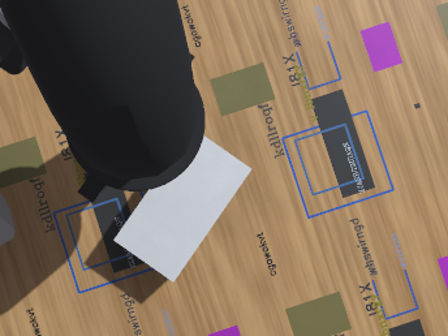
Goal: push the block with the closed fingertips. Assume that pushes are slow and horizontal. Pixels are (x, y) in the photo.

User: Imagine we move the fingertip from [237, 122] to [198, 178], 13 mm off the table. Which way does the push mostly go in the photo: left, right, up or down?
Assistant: down

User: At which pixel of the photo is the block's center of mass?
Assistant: [182, 203]

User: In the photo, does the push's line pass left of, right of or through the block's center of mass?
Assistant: Through it

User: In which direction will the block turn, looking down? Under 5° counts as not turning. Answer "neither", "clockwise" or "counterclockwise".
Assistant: neither
